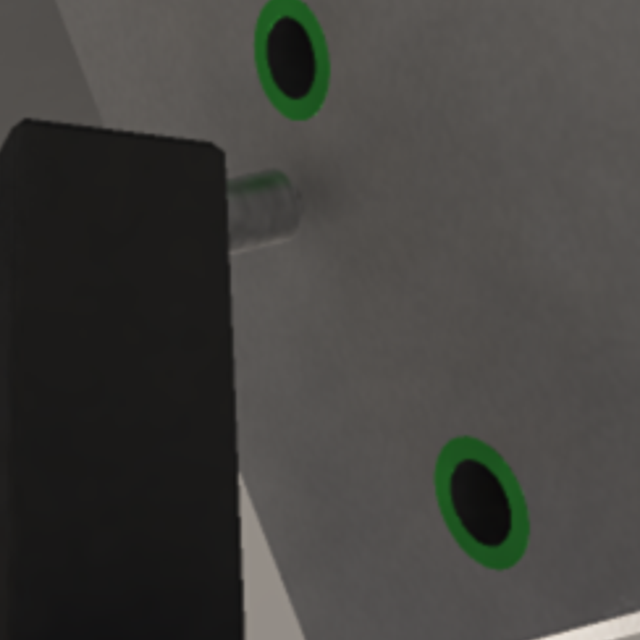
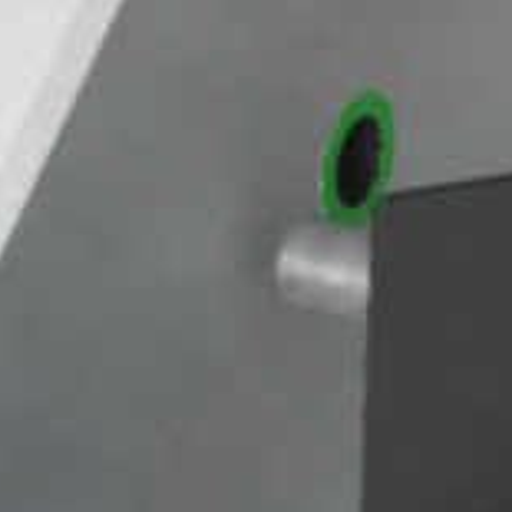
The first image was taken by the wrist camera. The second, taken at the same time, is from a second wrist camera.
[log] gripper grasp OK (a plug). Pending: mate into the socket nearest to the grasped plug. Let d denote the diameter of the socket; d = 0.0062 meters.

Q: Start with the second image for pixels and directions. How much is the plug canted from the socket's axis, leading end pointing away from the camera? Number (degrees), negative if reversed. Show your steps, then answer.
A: Leading end at [290, 254]
10 mm back along its center line: [436, 292]
If it were straight, that would be at [436, 292]
The difference has a component of 0.1 px farther from the camera
At about 7.16 px/mm, that's 0.1 / 7.16 = 0.0 mm
Its rear end leans asin(0.0 / 10) = 0° that way
Answer: 0
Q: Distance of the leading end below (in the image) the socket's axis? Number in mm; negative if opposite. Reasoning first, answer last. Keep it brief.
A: Leading end at [290, 254], socket at [358, 161]
Gap along the axis ≈ 1.3 mm
Pushed straight in, it lands at [272, 249]
Its miss has a component of 106.2 px down in the image
Scale that way ≈ 16.02 px/mm
Offset = 106.2 / 16.02 = 6.6 mm
Answer: 6.6
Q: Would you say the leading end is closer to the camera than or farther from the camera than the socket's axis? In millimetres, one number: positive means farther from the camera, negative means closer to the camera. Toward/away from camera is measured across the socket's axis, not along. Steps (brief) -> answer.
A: The second image: leading end at [290, 254], socket at [358, 161]
The first image: leading end at [287, 202], socket at [291, 58]
Let g be the gap along the axis, d the offset away from the second image's camera, and s the offset downward in the second image
s ≈ 6.6 mm
In the second image it looks -2.7 mm out along the axis: 0.89 g + 0.46 d - 0.01 s = -2.7
In the first image it looks 2.2 mm out along the axis: 0.83 g - 0.43 d - 0.37 s = 2.2
Solving: g = 1.3 mm, d = -8.3 mm
Answer: -8.3
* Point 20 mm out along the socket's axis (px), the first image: [49, 107]
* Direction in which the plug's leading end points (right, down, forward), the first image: [0.89, -0.21, 0.40]
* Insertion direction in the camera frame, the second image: [-0.88, -0.24, 0.41]
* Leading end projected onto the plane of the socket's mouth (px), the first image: [302, 198]
